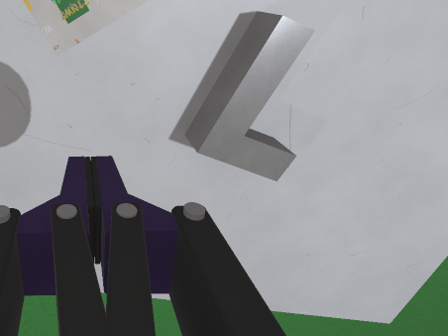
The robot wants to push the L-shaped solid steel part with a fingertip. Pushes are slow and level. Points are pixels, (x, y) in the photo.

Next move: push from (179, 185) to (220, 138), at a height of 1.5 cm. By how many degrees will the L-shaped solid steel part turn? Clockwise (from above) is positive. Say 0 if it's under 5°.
0
